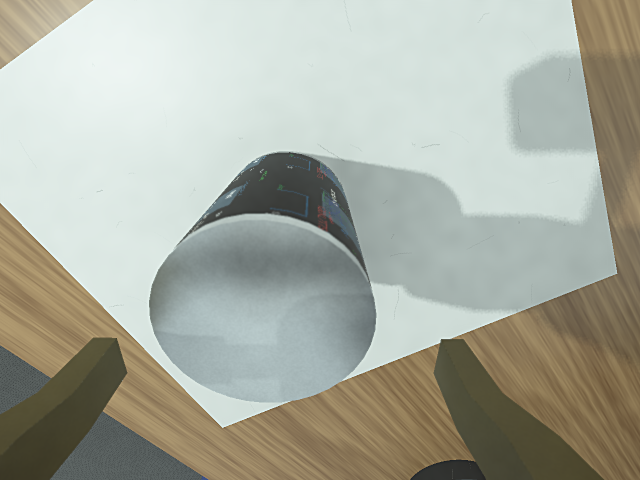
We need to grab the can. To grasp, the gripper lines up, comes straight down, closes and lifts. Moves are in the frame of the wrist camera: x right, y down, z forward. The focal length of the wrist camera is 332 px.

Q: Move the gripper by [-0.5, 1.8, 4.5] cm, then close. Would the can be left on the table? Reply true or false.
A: true
